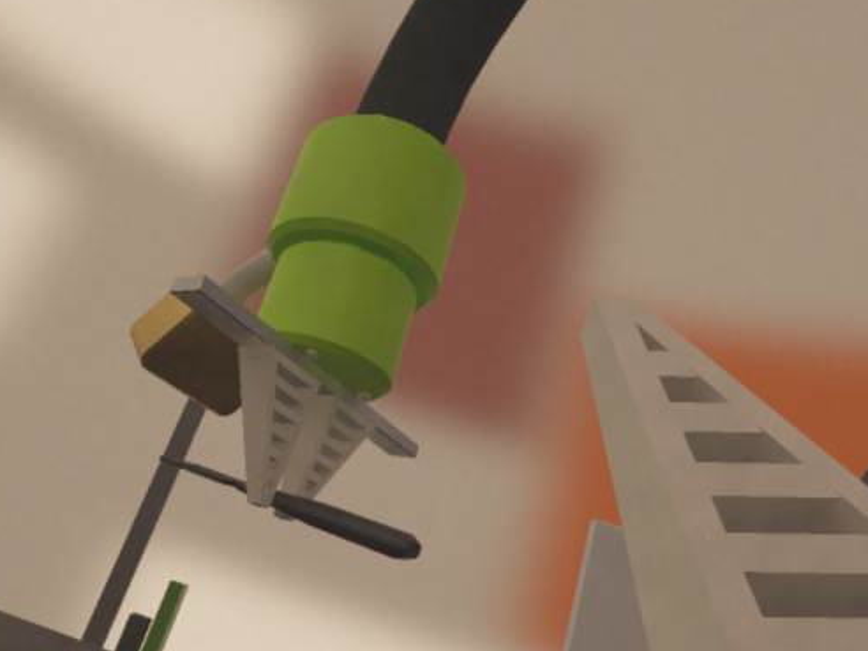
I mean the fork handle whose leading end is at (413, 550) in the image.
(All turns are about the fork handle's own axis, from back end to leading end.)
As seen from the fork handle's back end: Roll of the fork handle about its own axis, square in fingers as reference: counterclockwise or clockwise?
Clockwise
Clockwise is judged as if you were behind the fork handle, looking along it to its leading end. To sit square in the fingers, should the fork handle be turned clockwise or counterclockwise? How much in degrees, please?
10.8° counterclockwise
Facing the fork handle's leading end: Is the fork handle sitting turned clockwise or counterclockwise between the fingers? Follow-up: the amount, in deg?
10.8° counterclockwise
